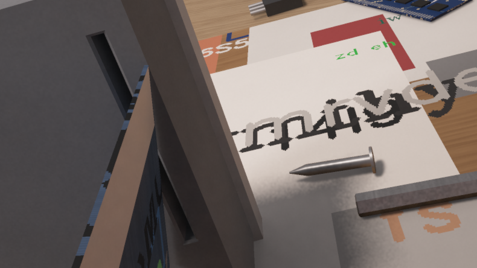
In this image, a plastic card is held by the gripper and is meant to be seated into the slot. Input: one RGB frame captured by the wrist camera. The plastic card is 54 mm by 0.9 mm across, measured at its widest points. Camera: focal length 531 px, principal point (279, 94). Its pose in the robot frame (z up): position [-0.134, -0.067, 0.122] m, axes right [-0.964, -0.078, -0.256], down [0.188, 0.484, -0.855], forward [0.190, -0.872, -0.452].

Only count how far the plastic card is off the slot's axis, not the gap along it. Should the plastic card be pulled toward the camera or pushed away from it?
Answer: pulled
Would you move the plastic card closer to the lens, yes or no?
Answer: Yes
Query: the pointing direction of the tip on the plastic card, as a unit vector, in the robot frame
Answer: [0.17, -0.98, -0.01]
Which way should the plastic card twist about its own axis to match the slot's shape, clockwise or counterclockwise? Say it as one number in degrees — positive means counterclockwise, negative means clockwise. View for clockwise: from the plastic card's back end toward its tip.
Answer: +15
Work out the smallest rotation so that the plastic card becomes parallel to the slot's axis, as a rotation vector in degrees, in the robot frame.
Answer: [-1, 0, -1]
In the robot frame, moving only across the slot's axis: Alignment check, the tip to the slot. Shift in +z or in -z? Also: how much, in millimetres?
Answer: 6.7 mm +z
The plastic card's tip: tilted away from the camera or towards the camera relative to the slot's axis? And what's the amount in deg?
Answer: 1 degree away
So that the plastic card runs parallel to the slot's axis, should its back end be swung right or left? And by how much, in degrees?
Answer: 0 degrees
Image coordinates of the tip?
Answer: (158, 174)
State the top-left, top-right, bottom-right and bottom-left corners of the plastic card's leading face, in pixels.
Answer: (145, 71), (149, 71), (169, 260), (165, 260)
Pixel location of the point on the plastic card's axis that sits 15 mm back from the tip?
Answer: (149, 217)
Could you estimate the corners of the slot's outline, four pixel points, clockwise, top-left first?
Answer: (89, 37), (103, 34), (195, 239), (184, 242)
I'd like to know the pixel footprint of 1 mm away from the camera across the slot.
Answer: 3.8
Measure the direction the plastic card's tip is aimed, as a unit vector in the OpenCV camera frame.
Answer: [-0.09, -0.44, 0.90]
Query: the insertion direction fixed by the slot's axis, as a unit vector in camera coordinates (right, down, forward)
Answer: [-0.08, -0.45, 0.89]
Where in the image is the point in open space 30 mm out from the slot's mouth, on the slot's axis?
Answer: (123, 244)
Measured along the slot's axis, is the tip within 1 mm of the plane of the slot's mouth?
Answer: yes
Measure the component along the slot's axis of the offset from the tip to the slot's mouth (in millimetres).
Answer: 0.5
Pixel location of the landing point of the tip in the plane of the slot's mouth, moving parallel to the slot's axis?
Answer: (158, 173)
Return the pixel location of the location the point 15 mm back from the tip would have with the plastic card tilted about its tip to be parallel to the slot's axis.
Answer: (148, 218)
